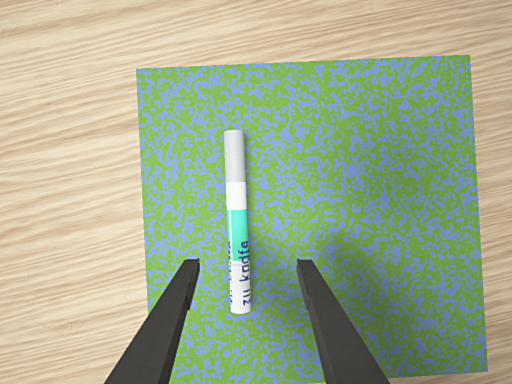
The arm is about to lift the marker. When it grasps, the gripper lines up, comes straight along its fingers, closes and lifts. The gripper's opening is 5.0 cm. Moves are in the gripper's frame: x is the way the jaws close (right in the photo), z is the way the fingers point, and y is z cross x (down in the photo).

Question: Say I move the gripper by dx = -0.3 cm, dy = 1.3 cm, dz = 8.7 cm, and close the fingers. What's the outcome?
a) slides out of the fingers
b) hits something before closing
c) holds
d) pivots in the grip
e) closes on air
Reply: c

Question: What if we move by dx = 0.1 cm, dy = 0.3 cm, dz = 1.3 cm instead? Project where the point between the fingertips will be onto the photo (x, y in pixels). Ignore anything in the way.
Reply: (249, 256)
